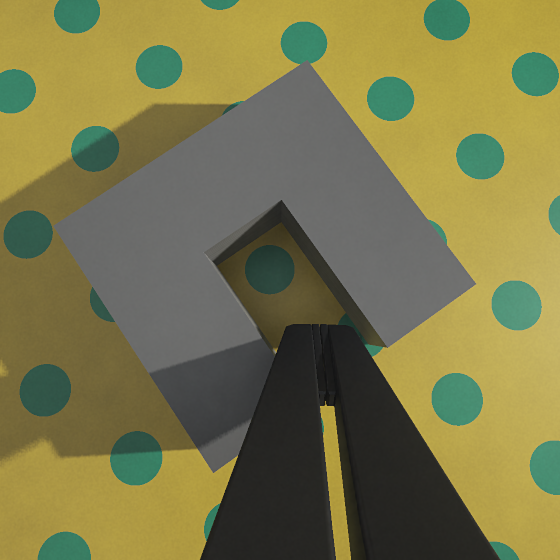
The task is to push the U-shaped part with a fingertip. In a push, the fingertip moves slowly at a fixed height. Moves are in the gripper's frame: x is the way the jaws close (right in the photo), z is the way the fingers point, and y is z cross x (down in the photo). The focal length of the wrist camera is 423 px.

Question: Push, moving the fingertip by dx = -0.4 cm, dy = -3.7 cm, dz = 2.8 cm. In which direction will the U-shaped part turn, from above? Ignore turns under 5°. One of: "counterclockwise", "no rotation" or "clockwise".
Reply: counterclockwise
